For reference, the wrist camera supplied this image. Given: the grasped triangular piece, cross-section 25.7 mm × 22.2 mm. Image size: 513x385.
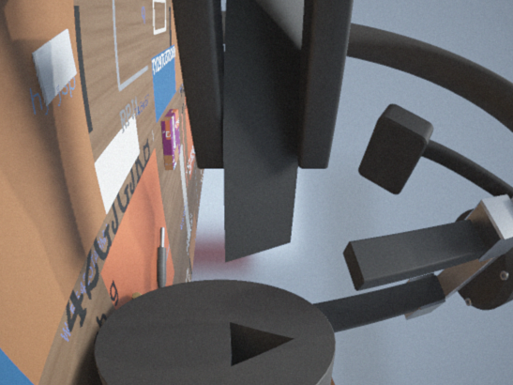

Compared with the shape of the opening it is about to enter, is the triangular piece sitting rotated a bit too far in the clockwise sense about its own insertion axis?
Yes
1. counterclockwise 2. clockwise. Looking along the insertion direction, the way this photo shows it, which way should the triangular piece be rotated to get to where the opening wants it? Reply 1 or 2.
1
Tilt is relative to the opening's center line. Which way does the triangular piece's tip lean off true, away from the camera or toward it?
Away
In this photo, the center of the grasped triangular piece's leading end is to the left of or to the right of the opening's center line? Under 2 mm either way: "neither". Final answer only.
neither
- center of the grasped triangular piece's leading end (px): (249, 241)
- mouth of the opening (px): (251, 341)
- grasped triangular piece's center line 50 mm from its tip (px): (253, 100)
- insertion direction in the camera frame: [0.00, 0.98, 0.19]
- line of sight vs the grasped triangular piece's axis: 55 degrees
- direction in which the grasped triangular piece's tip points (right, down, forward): [-0.04, 0.90, 0.44]
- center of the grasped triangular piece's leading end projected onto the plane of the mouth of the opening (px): (250, 344)
